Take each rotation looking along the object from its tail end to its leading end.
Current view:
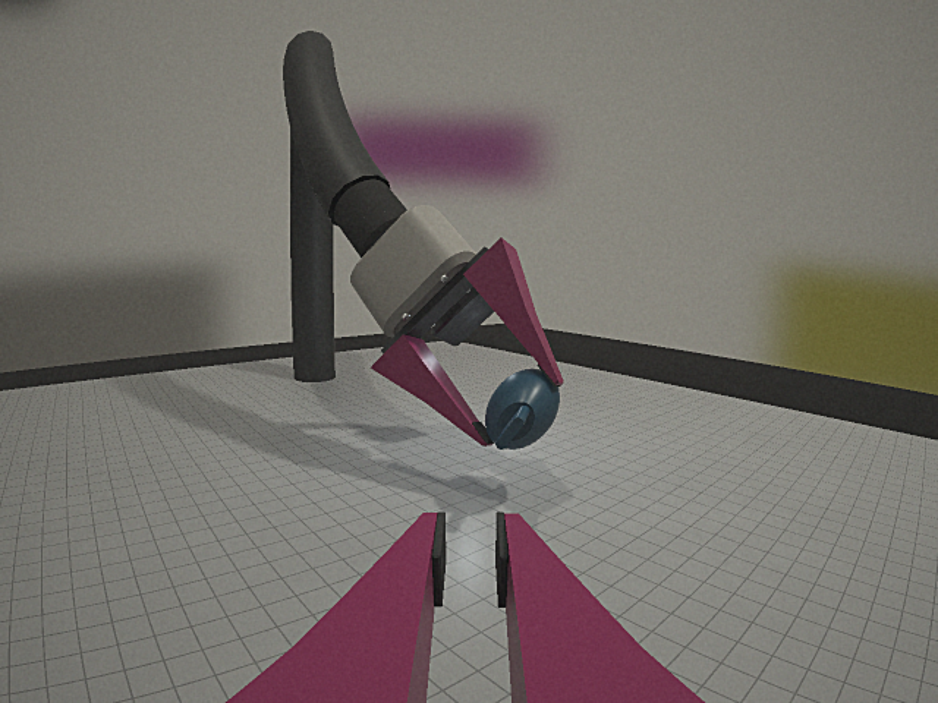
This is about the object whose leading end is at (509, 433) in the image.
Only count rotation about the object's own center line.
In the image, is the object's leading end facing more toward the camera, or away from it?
toward

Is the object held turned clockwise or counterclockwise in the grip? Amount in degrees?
11° clockwise

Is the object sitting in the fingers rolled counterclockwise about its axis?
no
